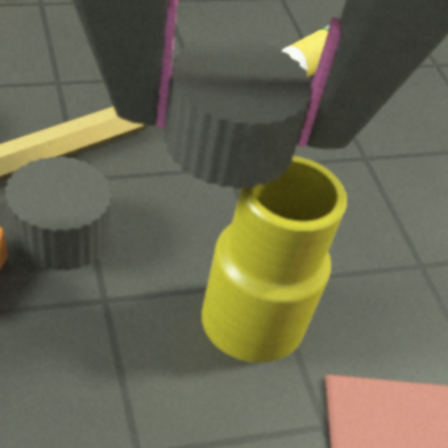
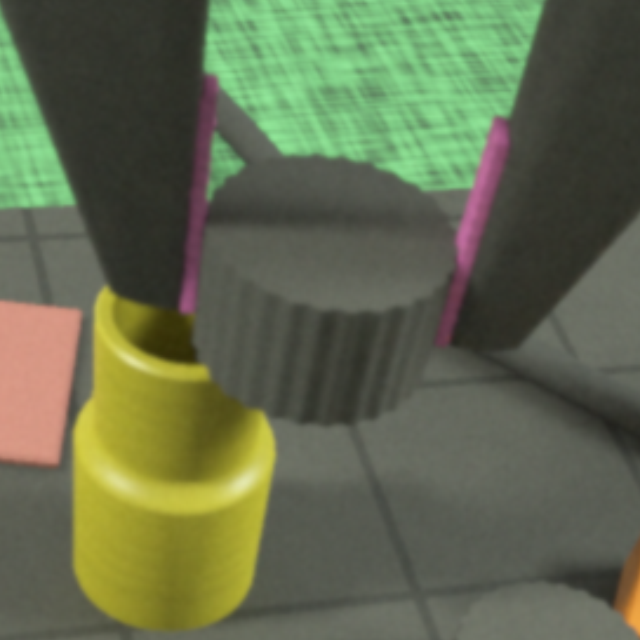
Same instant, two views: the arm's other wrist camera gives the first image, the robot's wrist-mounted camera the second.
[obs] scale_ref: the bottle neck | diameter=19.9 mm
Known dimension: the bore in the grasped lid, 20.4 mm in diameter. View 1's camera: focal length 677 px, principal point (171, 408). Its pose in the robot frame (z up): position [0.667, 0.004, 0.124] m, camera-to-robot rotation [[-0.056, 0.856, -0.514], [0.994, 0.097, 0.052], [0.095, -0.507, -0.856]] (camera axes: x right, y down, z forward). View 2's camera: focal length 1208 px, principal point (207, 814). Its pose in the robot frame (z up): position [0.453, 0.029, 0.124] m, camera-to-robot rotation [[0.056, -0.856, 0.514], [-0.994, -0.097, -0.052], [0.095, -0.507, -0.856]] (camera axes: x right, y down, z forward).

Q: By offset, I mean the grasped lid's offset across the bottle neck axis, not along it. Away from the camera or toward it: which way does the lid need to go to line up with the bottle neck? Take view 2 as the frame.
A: away
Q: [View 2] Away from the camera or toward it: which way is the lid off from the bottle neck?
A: toward
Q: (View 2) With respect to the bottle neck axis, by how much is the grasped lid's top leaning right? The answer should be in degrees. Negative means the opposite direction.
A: 0
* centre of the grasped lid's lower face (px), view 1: (229, 143)
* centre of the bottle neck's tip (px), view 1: (294, 190)
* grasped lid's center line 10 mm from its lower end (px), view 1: (238, 94)
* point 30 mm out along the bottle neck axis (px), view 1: (345, 31)
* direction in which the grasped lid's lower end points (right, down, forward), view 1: [-0.09, 0.51, 0.86]
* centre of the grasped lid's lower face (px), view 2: (309, 345)
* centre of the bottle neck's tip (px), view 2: (187, 315)
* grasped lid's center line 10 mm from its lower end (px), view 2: (327, 258)
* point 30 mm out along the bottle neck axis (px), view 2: (214, 18)
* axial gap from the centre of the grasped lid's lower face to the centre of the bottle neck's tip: 3.3 mm
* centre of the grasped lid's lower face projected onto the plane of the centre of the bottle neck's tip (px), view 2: (304, 371)
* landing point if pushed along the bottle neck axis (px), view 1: (226, 157)
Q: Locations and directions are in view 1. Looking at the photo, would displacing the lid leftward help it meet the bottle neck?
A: No
